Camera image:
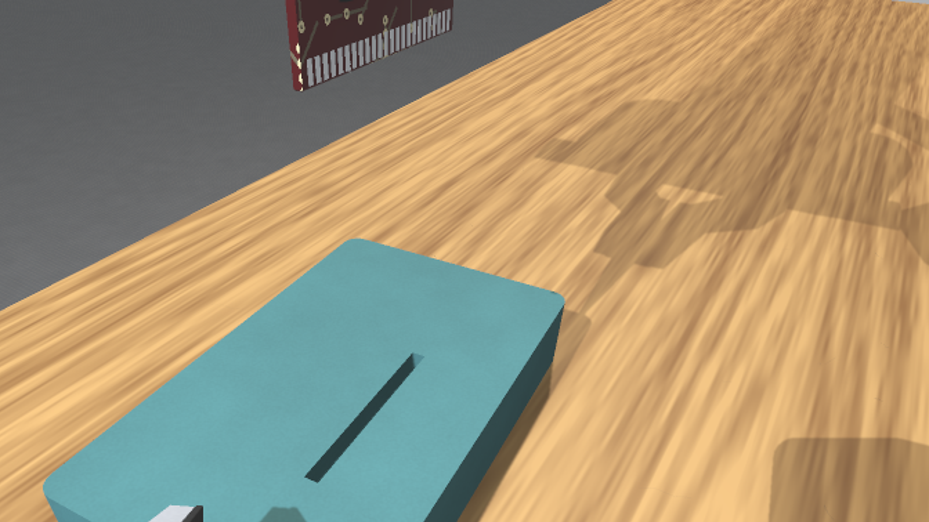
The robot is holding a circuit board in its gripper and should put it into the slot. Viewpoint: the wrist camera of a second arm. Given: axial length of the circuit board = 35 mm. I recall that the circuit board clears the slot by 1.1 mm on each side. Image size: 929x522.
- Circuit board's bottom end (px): (384, 56)
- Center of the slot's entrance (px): (370, 410)
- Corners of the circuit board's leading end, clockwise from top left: (295, 89), (443, 30), (450, 31), (305, 91)
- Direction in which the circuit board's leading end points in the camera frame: [0.01, 0.80, 0.60]
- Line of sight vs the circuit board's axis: 78.4°
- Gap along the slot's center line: 0.0827 m
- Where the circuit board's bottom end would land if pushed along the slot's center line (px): (385, 414)
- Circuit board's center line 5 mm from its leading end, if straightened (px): (384, 23)
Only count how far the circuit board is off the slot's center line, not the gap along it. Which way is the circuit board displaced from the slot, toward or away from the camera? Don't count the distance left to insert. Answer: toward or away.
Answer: toward
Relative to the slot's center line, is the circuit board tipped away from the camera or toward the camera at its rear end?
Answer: Away
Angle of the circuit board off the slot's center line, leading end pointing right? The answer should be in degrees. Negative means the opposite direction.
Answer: 0.8
